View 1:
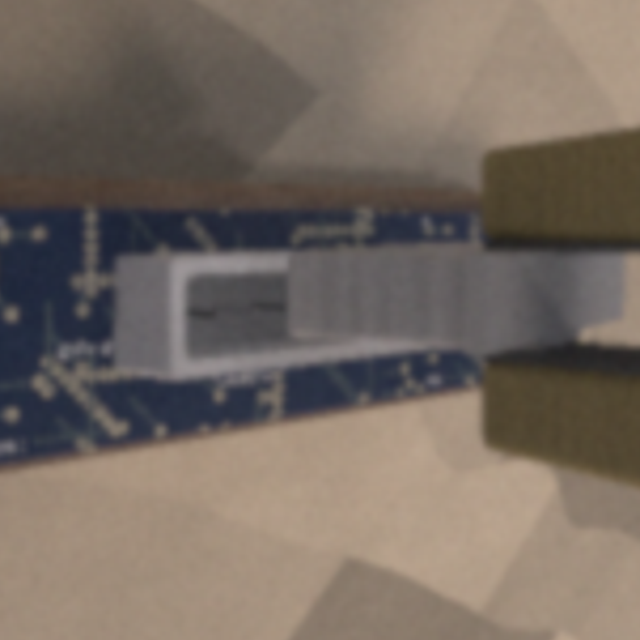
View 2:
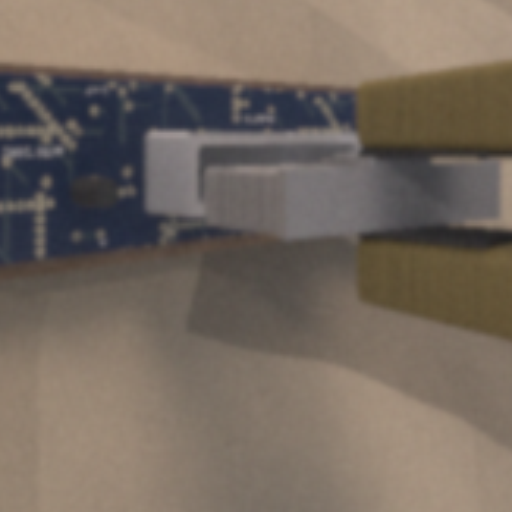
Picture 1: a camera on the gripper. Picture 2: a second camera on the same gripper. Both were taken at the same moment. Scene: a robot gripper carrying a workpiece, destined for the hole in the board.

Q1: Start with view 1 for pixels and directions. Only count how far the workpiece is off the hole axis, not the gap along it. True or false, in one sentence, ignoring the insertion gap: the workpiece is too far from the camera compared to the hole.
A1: True, it is too far from the camera.

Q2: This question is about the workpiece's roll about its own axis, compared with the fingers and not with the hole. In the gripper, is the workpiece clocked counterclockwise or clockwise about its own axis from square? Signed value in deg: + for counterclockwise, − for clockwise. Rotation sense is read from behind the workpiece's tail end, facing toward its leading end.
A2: 0

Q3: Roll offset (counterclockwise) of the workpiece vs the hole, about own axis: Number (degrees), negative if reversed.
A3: 0

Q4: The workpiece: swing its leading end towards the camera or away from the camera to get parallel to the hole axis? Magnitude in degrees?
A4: 14° away

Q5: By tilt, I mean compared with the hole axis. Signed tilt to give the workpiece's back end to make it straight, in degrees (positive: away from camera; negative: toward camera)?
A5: -14°

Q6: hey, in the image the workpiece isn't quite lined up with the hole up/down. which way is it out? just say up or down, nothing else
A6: up
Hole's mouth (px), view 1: (322, 307)
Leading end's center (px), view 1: (382, 283)
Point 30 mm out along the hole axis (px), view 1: (526, 322)
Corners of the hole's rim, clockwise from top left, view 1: (185, 274), (433, 264), (433, 333), (185, 361)
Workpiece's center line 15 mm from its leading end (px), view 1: (501, 289)
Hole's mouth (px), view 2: (285, 170)
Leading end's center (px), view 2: (310, 190)
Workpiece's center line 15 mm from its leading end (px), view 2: (370, 194)
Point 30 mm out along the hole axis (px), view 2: (437, 175)
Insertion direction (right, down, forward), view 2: [-0.79, 0.00, 0.61]
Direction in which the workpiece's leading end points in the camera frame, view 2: [-0.62, 0.02, 0.78]
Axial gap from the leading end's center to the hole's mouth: 7.5 mm
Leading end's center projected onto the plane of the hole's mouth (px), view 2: (276, 188)
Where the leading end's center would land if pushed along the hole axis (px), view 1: (337, 280)

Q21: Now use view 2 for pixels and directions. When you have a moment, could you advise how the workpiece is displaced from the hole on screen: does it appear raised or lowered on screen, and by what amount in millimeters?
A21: Lowered, 3.2 mm

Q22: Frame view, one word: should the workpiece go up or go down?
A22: up
